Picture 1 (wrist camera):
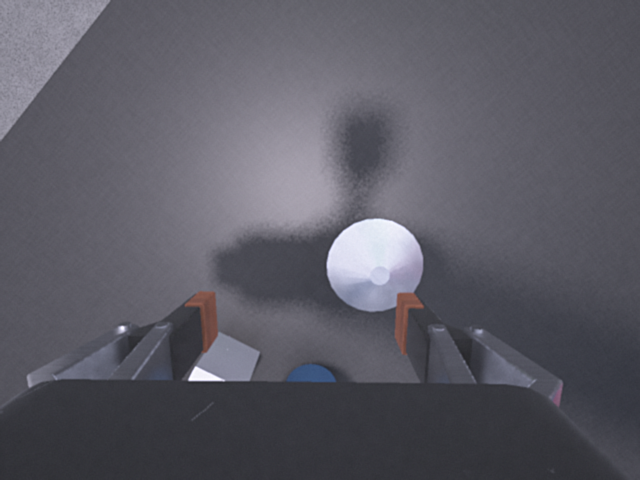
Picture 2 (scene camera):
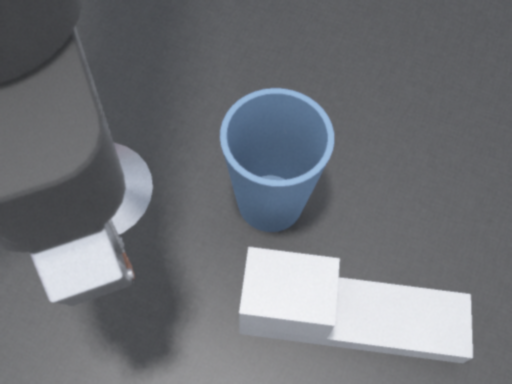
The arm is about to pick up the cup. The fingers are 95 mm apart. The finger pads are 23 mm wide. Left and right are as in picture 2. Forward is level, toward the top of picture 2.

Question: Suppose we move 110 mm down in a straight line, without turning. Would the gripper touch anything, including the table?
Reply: Yes.
